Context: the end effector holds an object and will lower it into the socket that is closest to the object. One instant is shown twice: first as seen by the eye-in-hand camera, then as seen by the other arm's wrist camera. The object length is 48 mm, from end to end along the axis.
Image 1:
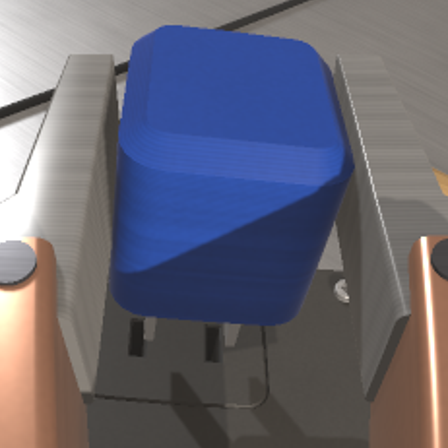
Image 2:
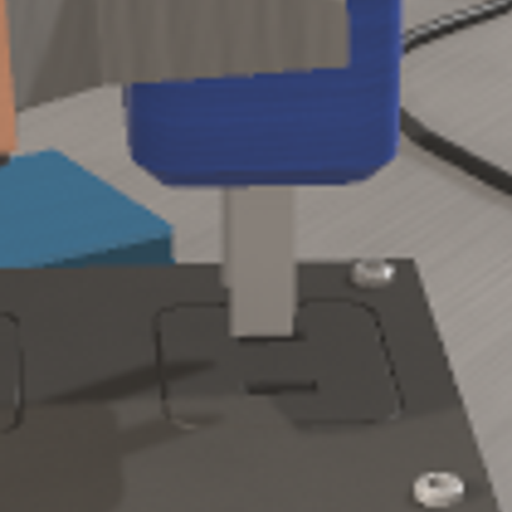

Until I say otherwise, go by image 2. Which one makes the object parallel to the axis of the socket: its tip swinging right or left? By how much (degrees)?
0°
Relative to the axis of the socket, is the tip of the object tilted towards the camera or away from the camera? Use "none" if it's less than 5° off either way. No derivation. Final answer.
none
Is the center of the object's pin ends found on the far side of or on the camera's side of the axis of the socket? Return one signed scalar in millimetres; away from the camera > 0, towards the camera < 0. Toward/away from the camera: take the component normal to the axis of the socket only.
-1.6
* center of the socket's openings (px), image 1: (175, 340)
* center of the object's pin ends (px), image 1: (189, 328)
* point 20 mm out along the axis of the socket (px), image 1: (190, 264)
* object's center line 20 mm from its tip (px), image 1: (206, 245)
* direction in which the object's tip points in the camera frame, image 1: [-0.13, 0.76, 0.63]
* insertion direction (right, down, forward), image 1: [-0.13, 0.76, 0.63]
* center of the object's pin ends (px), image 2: (257, 309)
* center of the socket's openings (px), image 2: (274, 361)
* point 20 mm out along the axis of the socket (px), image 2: (276, 186)
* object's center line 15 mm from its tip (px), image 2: (257, 176)
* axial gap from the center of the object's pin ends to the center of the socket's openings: 6.8 mm
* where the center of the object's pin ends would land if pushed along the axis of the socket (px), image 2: (256, 367)
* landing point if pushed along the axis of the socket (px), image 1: (184, 351)
